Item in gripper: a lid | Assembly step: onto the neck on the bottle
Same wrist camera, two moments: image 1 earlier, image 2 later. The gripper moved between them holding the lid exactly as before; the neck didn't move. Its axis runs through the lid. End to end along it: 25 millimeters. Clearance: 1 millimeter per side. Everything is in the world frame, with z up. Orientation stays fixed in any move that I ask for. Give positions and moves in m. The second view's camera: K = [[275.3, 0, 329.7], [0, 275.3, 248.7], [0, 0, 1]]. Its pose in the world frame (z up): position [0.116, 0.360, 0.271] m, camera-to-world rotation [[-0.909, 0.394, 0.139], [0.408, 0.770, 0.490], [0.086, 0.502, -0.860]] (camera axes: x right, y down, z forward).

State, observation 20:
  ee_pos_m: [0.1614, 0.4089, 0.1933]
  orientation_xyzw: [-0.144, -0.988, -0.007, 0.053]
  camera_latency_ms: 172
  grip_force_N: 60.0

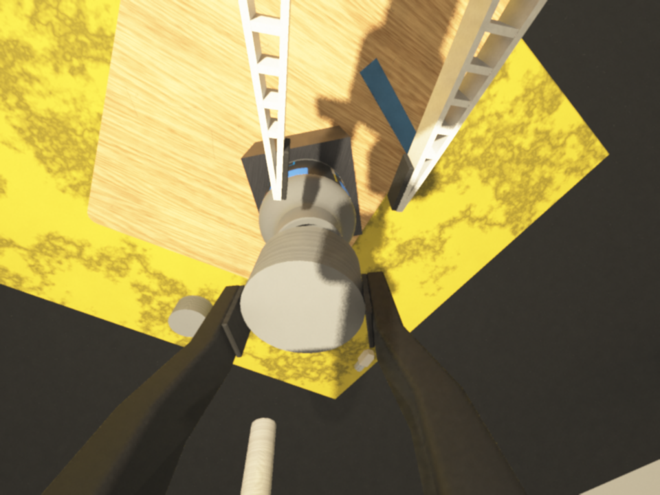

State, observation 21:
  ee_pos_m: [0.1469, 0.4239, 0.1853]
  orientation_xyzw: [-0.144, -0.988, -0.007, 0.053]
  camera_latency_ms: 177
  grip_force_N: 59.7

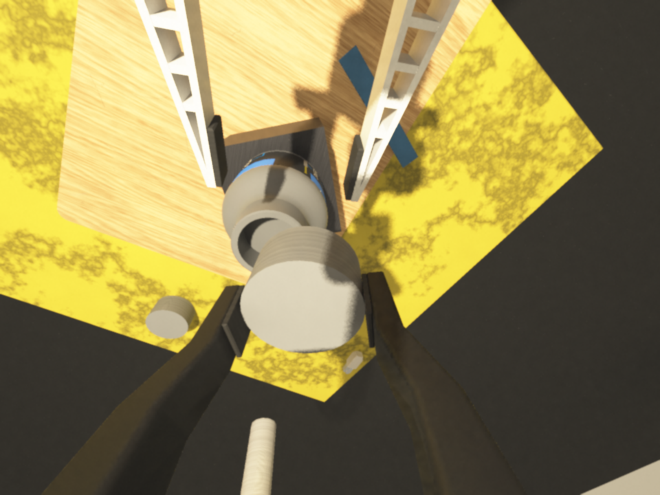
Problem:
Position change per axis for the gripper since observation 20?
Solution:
[-0.0145, 0.0150, -0.0080]
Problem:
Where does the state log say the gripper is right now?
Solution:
[0.1469, 0.4239, 0.1853]
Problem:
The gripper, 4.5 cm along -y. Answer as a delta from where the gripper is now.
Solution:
[0.0000, -0.0450, 0.0000]
